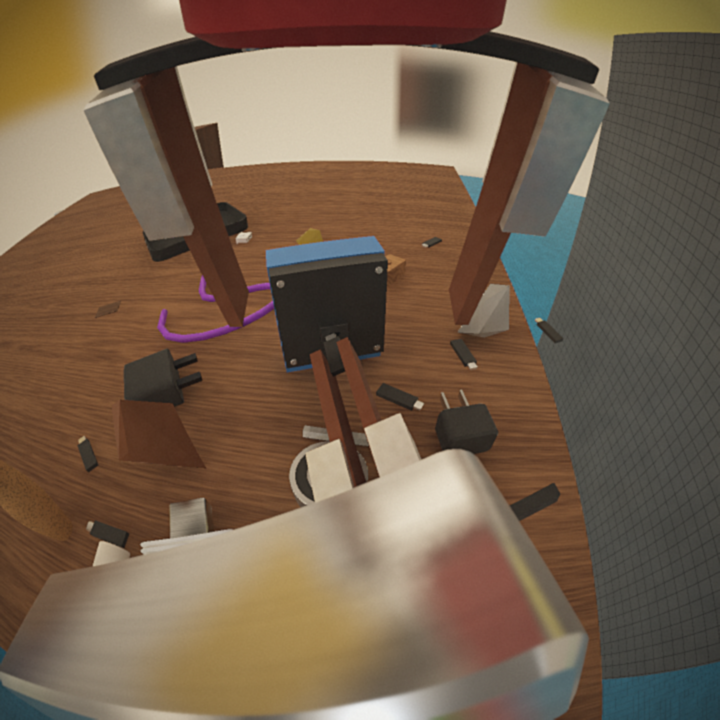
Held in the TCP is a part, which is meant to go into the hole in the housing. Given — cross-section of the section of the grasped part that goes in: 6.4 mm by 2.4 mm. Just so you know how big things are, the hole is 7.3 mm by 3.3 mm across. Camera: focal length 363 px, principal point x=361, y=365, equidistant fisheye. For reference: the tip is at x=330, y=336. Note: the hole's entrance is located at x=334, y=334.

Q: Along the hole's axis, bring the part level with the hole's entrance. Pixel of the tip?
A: x=330, y=335
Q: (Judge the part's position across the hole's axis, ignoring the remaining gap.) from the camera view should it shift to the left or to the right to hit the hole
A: to the right
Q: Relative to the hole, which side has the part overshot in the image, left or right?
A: Left
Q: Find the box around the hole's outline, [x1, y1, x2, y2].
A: [329, 332, 340, 337]
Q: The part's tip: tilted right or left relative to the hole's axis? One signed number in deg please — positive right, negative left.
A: +1
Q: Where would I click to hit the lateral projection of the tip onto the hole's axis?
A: x=334, y=335
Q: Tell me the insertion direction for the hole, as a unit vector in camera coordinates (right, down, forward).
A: [-0.24, -0.68, 0.69]
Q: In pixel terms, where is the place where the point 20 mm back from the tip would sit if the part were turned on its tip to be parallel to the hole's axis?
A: x=336, y=357
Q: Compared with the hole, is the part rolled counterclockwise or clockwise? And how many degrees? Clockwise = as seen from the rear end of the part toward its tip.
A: Unclear from this view: probably between 4° counterclockwise and 34° counterclockwise. A closer look or another angle would help.
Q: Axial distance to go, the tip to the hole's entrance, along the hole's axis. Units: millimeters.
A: 0.2 mm
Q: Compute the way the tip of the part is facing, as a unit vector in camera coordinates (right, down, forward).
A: [-0.22, -0.69, 0.69]
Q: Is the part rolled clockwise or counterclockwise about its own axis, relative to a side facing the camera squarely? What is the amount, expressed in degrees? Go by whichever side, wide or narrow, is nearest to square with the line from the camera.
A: Unclear from this view: probably between 14° clockwise and 16° counterclockwise. A closer look or another angle would help.
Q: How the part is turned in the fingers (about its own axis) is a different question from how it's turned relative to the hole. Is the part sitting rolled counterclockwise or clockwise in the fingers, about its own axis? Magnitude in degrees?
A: Unclear from this view: somewhere between 15° clockwise and 15° counterclockwise. I'd look again from closer, or from another side.
